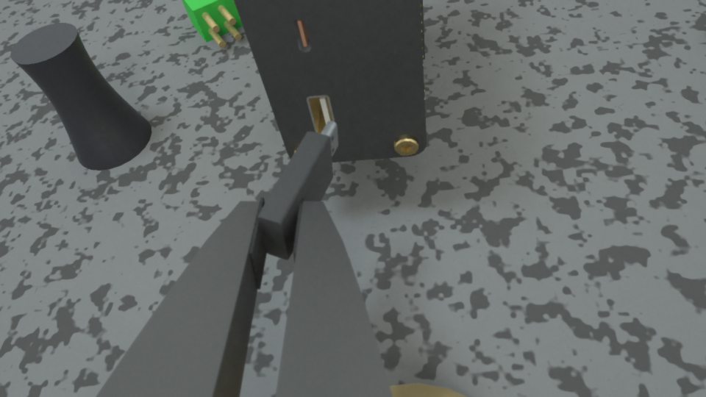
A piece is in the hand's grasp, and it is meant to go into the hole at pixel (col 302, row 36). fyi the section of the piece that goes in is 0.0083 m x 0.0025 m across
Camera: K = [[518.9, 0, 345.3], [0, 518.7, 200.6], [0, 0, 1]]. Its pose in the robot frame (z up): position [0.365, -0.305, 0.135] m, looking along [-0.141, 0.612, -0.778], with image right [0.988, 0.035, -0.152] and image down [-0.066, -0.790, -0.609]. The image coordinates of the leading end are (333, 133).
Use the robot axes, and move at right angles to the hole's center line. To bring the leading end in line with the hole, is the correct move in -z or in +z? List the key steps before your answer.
Move right ≈ -9.2 mm, along [0.96, 0.00, -0.27]
Move away from the camera ≈ -14.8 mm, along [-0.27, 0.00, -0.96]
z: -9.2 × -0.27 + -14.8 × -0.96 = 16.7 mm
So: +z
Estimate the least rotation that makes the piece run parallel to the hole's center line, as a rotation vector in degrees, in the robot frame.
[3, 0, 19]
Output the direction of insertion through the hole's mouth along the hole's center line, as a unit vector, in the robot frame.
[0.00, 1.00, 0.00]
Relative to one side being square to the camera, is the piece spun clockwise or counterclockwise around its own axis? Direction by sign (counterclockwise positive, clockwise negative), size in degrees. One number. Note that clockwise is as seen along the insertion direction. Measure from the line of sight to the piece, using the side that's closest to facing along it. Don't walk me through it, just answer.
23
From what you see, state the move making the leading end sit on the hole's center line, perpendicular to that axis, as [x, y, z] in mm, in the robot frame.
[-4.8, 0.0, 16.8]
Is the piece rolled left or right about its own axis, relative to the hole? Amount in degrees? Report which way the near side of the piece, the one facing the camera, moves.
right, 7°
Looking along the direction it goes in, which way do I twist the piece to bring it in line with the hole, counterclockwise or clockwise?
Twist it 7° counterclockwise.
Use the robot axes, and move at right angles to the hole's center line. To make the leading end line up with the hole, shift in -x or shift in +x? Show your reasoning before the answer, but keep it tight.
Move right ≈ -9.2 mm, along [0.96, 0.00, -0.27]
Move away from the camera ≈ -14.8 mm, along [-0.27, 0.00, -0.96]
x: -9.2 × 0.96 + -14.8 × -0.27 = -4.8 mm
So: -x
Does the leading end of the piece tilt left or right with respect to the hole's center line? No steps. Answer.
right
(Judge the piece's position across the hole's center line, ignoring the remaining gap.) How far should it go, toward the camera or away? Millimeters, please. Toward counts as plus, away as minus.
+14.8 mm
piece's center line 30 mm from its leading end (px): (276, 234)
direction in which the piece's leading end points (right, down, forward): [0.36, -0.74, 0.57]
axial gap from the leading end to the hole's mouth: 14.3 mm
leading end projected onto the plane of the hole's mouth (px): (336, 92)
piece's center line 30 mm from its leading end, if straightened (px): (325, 243)
